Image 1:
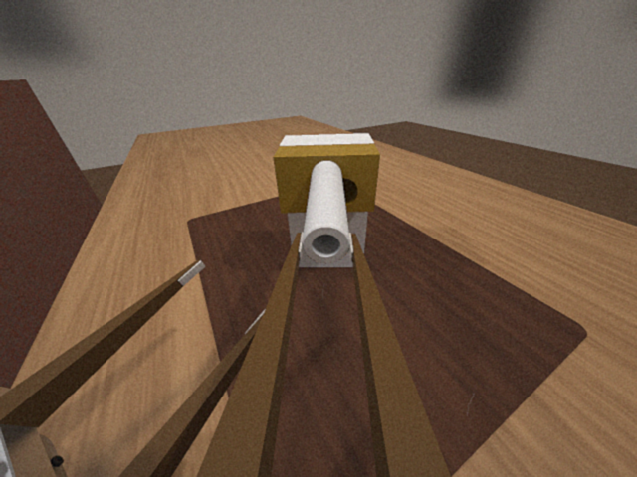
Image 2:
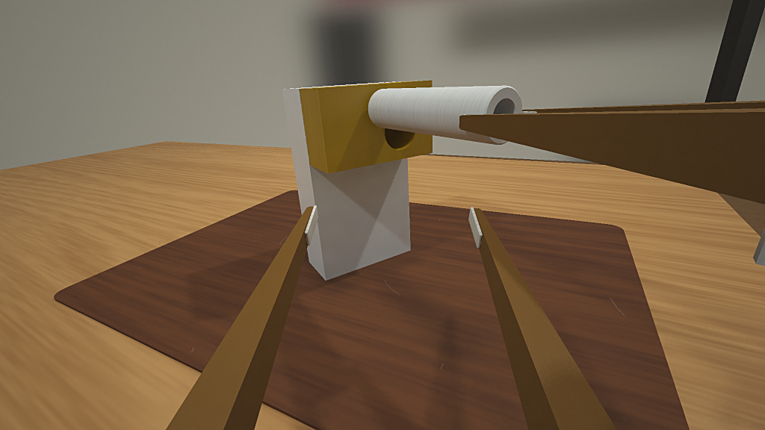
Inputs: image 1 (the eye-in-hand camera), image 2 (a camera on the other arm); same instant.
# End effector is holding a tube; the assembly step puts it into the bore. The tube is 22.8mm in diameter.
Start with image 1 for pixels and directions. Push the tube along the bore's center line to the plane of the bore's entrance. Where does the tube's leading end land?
(326, 174)
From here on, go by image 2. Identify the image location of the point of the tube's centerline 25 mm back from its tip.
(408, 110)
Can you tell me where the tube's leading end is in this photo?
(384, 108)
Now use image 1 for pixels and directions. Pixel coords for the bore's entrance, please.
(343, 192)
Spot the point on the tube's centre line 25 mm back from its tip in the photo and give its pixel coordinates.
(326, 188)
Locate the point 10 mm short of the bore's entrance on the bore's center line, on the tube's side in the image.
(343, 197)
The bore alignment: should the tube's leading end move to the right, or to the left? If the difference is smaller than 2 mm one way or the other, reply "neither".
right
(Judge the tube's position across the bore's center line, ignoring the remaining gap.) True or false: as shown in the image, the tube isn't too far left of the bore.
False
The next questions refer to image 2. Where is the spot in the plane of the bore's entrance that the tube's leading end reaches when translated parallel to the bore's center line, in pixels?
(381, 108)
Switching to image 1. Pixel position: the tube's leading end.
(326, 175)
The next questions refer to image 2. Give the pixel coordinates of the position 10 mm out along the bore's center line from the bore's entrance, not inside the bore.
(409, 132)
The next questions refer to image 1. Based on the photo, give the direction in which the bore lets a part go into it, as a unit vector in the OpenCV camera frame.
[0.03, -0.58, 0.82]
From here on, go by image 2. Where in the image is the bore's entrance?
(400, 131)
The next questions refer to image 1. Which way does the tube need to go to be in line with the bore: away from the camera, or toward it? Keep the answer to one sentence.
It needs to go away from the camera.
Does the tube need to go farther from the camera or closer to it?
Farther from the camera, by 16 mm.
